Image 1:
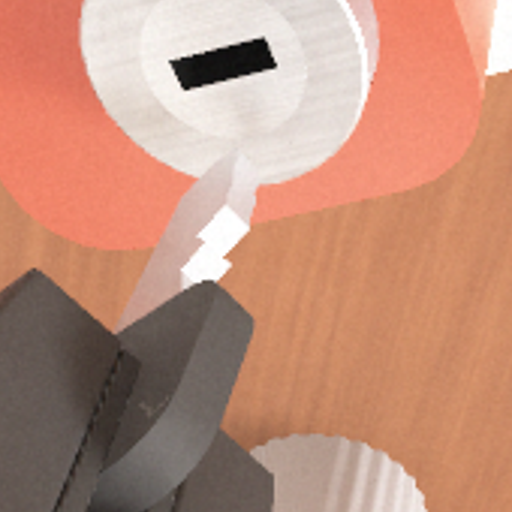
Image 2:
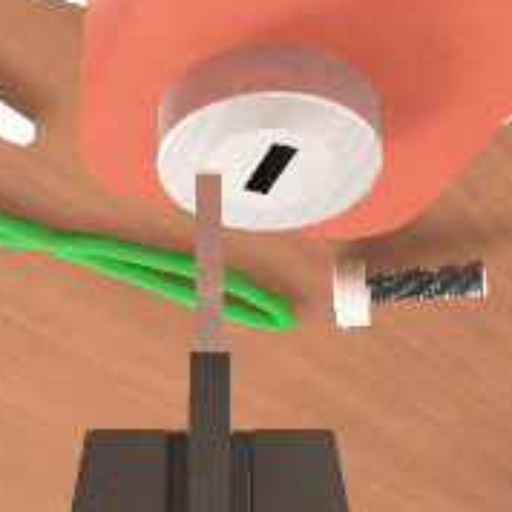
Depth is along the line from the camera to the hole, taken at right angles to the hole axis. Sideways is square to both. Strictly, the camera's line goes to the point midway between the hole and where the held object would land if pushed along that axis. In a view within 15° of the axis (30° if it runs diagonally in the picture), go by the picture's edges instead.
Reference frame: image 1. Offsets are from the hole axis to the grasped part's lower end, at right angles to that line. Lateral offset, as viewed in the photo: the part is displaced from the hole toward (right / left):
Right

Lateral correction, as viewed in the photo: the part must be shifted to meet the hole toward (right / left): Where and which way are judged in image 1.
Left

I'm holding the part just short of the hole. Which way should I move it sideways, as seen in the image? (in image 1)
Left.

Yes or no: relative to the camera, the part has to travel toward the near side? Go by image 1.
Yes

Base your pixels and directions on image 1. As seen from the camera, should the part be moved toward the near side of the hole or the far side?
near

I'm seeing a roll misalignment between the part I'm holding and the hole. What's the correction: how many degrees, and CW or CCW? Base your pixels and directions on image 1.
20.6° CW

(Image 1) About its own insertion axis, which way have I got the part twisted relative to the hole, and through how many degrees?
Counterclockwise, through 20.6 degrees.
